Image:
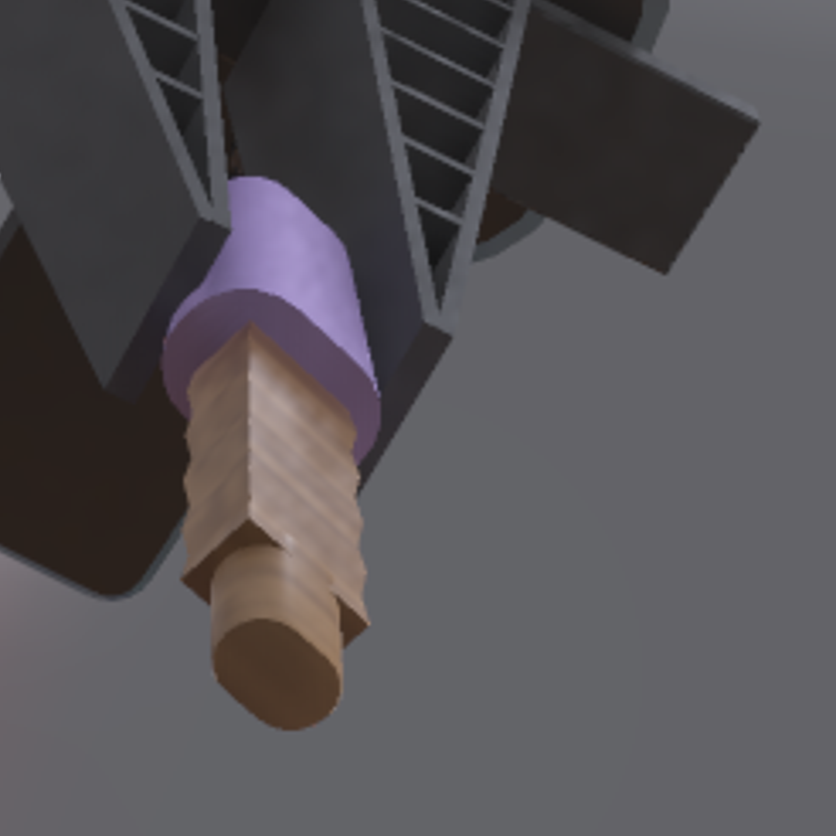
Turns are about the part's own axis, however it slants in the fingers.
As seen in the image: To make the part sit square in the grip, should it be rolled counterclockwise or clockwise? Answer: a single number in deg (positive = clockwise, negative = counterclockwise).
-16.6
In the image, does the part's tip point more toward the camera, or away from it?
Toward
